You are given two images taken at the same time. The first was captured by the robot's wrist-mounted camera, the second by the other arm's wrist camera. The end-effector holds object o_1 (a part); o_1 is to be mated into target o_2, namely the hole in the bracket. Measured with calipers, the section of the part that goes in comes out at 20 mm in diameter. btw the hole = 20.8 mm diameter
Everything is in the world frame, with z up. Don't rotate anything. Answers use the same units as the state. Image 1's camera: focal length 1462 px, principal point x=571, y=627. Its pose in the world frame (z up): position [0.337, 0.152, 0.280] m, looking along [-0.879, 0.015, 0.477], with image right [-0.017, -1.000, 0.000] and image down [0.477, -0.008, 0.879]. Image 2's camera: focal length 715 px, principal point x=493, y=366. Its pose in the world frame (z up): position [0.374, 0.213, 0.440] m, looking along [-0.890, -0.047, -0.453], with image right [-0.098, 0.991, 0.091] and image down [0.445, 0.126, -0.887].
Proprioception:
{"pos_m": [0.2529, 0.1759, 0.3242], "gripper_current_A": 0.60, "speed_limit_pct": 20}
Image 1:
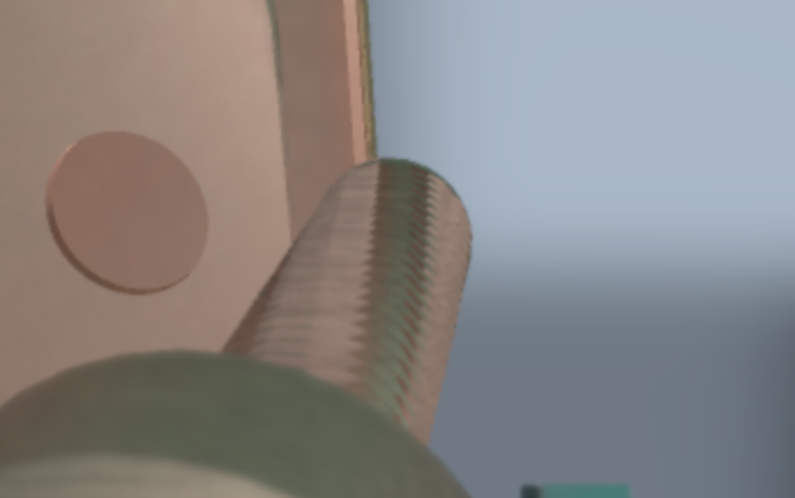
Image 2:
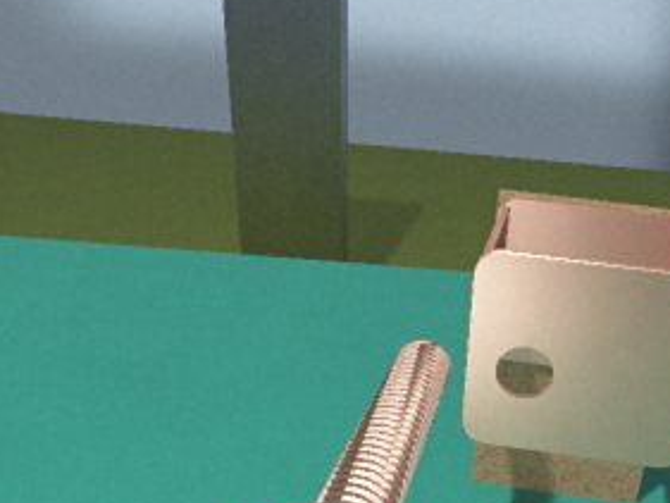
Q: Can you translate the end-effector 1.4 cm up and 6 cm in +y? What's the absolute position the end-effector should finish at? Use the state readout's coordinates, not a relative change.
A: [0.2529, 0.2359, 0.3382]

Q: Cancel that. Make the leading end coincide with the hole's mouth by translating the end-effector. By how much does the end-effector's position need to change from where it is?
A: [-0.0051, 0.0352, -0.0013]
